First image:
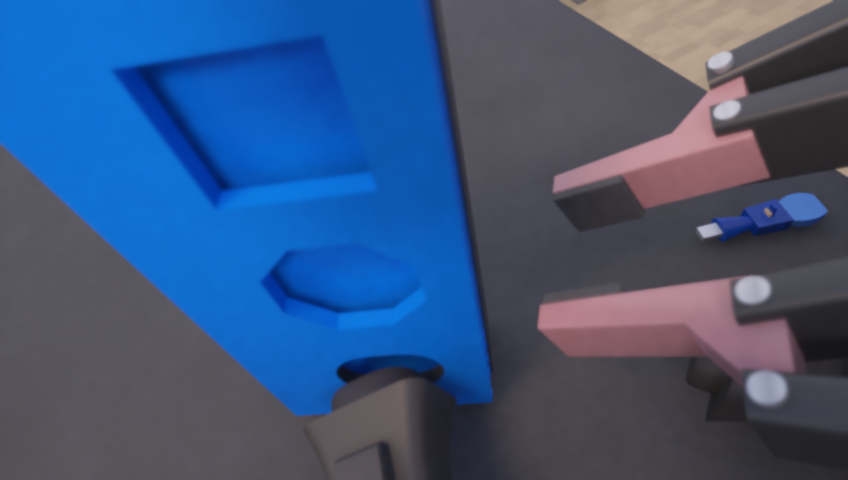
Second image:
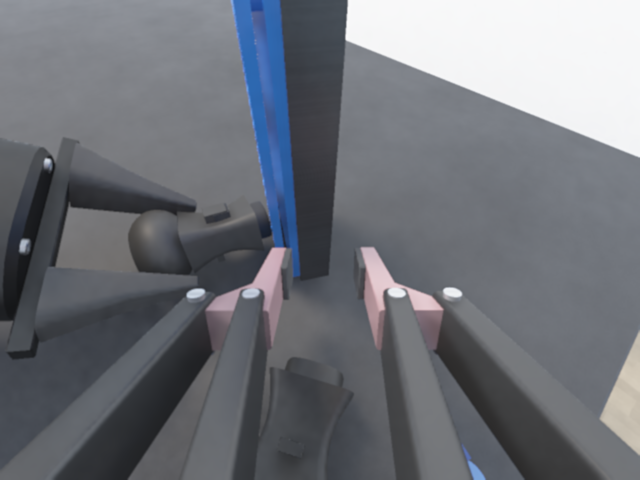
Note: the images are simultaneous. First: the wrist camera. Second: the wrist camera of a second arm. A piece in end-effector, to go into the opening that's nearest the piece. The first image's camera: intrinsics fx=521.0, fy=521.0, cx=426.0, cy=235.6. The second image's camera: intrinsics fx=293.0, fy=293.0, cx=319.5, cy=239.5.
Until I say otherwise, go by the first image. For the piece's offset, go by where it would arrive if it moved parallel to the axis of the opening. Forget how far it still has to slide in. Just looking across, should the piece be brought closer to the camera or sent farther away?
closer
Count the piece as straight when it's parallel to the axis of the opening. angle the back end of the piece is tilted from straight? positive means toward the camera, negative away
+4°
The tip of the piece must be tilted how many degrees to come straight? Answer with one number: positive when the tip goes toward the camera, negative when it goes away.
+4°
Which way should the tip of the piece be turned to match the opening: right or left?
Right
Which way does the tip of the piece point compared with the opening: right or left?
Left
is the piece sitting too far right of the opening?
no
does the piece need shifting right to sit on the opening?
yes
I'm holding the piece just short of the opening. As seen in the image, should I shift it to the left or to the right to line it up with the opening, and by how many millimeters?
To the right, 2.9 mm
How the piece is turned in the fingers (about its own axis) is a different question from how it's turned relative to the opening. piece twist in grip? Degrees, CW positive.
-30°
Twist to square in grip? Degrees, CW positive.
+30°
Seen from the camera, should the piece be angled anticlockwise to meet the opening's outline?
No
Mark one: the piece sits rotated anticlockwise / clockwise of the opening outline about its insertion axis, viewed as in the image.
anticlockwise
